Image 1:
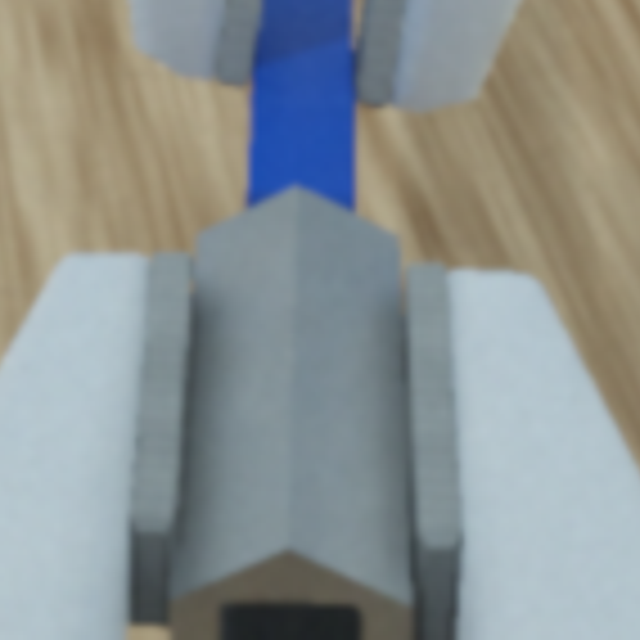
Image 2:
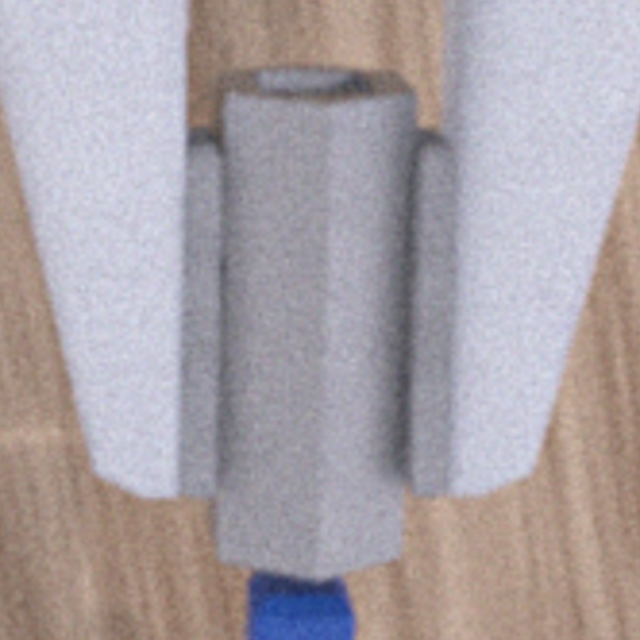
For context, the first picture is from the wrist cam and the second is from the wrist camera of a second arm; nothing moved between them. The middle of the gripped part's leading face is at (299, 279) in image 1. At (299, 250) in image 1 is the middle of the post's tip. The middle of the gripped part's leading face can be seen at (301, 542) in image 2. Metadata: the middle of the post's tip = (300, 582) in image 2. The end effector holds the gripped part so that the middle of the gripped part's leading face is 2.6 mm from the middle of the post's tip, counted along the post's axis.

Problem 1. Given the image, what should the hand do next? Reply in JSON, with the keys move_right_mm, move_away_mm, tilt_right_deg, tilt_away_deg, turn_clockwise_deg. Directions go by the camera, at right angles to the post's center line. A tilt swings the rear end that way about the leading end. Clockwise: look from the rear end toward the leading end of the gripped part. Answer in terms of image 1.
{"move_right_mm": 0.0, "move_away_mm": -0.1, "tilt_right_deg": 0, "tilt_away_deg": 1, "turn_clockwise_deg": 3}
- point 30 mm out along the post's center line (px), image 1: (293, 631)
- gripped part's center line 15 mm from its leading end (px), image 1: (295, 456)
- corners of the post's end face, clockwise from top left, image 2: (255, 566), (337, 565), (347, 598), (262, 599)
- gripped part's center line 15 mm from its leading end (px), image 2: (308, 312)
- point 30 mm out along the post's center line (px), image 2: (311, 113)
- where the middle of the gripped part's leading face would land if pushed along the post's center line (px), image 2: (300, 581)
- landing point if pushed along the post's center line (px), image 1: (299, 251)
